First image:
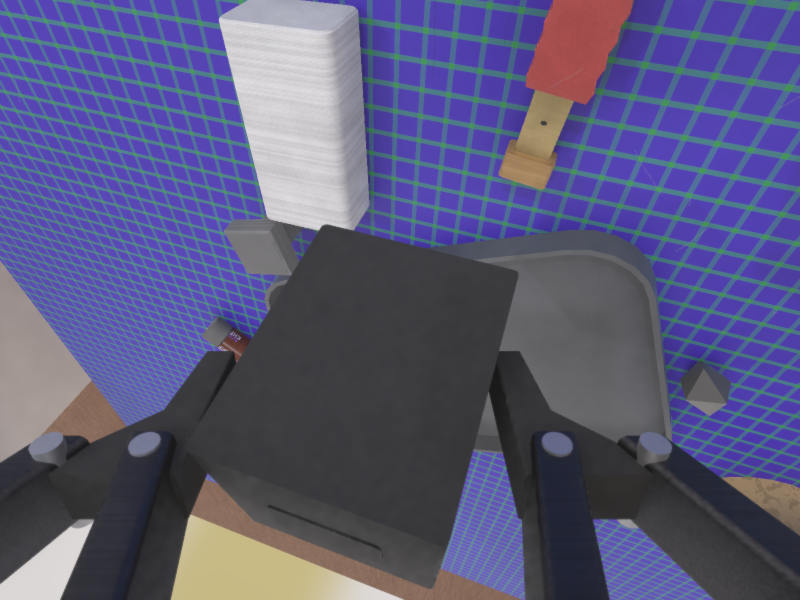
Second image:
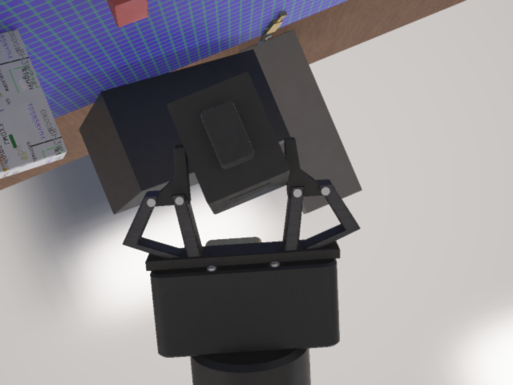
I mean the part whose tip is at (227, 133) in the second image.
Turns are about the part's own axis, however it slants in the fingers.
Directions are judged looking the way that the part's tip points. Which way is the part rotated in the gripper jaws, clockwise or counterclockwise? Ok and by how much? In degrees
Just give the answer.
19° clockwise
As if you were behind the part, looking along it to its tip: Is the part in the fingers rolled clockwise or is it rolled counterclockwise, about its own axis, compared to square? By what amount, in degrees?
19° clockwise
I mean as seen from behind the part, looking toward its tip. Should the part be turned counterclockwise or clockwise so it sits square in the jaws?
Counterclockwise
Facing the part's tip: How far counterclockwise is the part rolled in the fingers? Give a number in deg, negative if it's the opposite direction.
19
